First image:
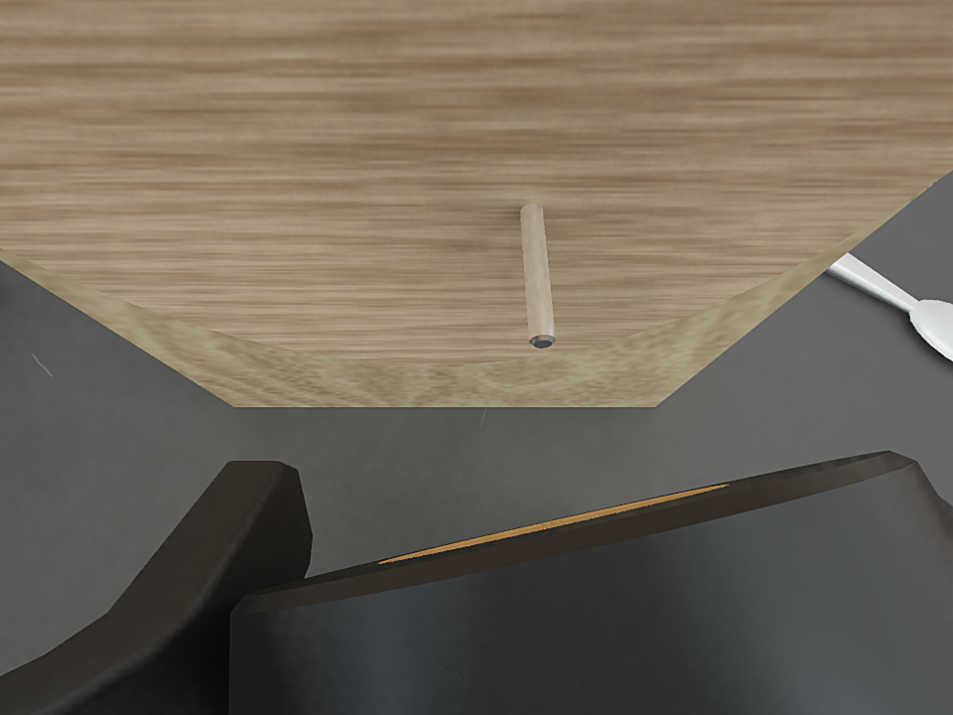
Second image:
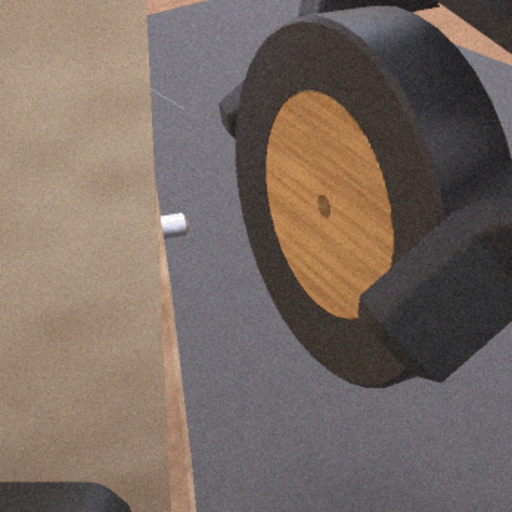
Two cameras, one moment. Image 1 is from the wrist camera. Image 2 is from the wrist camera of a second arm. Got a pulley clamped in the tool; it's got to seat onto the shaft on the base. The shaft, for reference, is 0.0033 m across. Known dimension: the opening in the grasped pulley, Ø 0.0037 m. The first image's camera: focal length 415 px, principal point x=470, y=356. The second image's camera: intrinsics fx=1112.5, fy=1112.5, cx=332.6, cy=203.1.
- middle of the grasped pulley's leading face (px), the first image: x=546, y=524
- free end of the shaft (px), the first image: x=542, y=344
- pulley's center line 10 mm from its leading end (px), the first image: x=575, y=634
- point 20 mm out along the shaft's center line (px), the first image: x=557, y=512
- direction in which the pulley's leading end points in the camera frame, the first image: [-0.20, -0.90, 0.38]
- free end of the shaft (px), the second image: x=186, y=223
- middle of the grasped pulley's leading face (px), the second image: x=324, y=206
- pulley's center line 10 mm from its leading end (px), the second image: x=377, y=193
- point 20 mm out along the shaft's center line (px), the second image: x=314, y=203
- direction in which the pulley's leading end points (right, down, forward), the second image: [-0.83, 0.20, -0.51]
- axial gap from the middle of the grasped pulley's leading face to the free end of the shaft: 21.2 mm
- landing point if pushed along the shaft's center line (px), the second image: x=188, y=228
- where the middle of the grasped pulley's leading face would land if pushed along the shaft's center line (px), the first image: x=533, y=344
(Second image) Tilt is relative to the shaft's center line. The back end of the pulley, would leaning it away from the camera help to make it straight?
No
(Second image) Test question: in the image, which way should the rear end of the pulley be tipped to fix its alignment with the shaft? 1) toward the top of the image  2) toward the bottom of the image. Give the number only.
2
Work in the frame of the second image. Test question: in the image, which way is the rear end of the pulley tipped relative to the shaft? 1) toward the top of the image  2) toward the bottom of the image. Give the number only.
1
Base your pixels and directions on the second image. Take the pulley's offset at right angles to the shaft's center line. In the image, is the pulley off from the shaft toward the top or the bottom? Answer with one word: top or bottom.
bottom
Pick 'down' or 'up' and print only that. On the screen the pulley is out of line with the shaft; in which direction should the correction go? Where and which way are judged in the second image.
up
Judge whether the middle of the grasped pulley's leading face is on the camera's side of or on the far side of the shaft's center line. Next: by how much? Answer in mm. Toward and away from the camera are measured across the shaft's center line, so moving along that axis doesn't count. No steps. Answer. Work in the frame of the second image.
camera's side, 1.0 mm
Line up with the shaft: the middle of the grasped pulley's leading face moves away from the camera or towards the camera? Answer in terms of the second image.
away
